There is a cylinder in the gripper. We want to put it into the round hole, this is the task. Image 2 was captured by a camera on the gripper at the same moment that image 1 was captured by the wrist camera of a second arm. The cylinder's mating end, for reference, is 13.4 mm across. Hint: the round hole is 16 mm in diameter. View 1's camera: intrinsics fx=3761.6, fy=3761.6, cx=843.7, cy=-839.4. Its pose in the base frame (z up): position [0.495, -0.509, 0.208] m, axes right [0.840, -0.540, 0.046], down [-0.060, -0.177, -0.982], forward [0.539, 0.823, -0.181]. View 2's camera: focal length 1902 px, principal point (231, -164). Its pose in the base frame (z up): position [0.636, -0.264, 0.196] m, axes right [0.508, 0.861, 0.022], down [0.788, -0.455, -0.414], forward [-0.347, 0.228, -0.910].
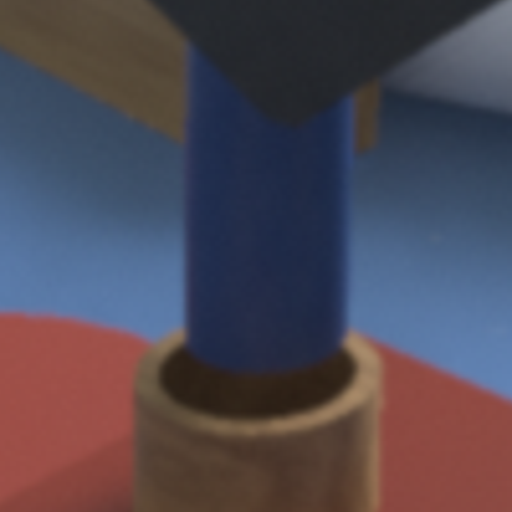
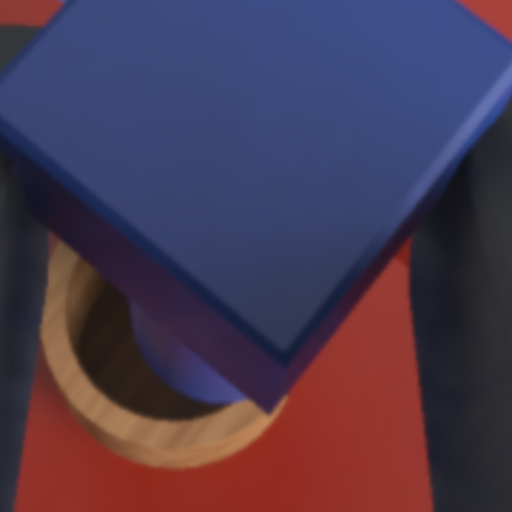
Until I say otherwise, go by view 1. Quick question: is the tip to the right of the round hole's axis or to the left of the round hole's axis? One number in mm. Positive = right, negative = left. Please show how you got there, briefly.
Tip at (266, 332), round hole at (258, 371)
Gap along the axis ≈ 1.5 mm
Pushed straight in, it lands at (265, 349)
Its miss has a component of 7.3 px right
Scale that way ≈ 12.48 px/mm
Offset = 7.3 / 12.48 = 0.6 mm
So: 0.6
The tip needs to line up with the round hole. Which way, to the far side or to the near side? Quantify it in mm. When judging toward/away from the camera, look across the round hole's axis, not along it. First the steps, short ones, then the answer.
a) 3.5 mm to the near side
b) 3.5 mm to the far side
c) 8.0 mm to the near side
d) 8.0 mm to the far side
Tip at (266, 332), round hole at (258, 371)
Gap along the axis ≈ 1.5 mm
Pushed straight in, it lands at (265, 349)
Its miss has a component of 21.4 px to the far side
Scale that way ≈ 6.12 px/mm
Offset = 21.4 / 6.12 = 3.5 mm
So: a
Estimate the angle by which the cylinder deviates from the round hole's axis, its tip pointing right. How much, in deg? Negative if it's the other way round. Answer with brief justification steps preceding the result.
Tip at (266, 332)
10 mm back along its center line: (268, 217)
If it were straight, that would be at (268, 217)
The difference has a component of 0.6 px left
At about 12.49 px/mm, that's 0.6 / 12.49 = 0.0 mm
Its rear end leans asin(0.0 / 10) = 0° that way
So: 0
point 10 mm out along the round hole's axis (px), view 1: (260, 255)
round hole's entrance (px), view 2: (174, 308)
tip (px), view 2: (223, 307)
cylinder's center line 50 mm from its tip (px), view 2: (250, 107)
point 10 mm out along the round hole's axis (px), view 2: (174, 280)
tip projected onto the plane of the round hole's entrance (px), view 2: (223, 311)
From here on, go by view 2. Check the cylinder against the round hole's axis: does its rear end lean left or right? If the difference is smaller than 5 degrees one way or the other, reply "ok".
ok
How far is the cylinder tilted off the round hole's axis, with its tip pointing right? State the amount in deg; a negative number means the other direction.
0
